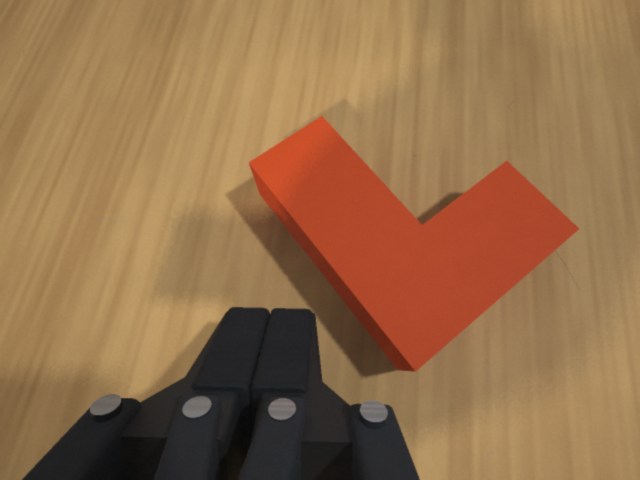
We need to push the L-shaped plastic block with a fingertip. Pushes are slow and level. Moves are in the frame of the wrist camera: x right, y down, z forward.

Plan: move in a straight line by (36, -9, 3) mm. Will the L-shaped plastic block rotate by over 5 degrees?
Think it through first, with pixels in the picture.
The push goes from (271, 346) to (403, 311).
In the picture, it goes mostly right.
The center of mass is at (398, 240).
The push's line passes below the center of mass.
Pushing right, below the center of mass, turns it counterclockwise.
Answer: Yes

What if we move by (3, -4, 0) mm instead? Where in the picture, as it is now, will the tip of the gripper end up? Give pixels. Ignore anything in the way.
(284, 331)
